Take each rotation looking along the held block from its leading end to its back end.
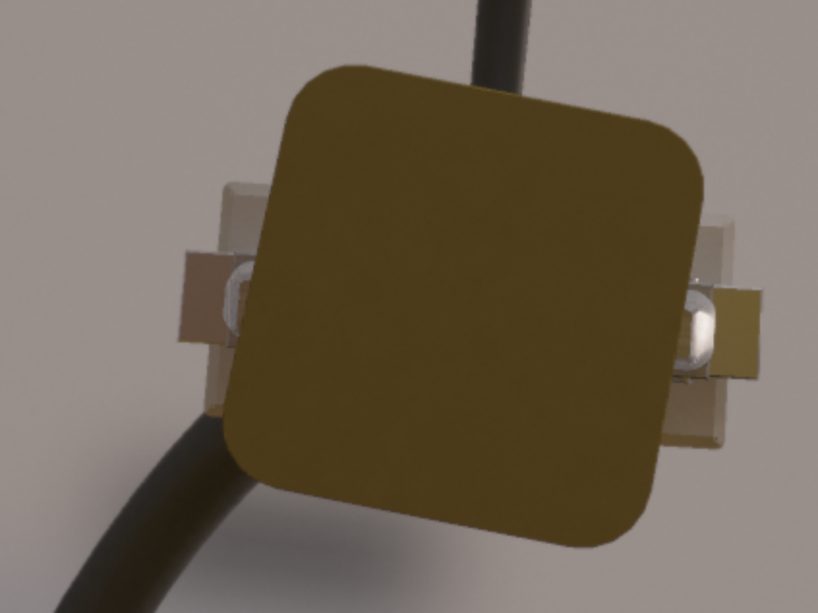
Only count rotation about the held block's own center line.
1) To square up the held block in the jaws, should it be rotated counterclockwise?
Yes
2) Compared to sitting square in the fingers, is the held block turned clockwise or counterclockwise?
Clockwise
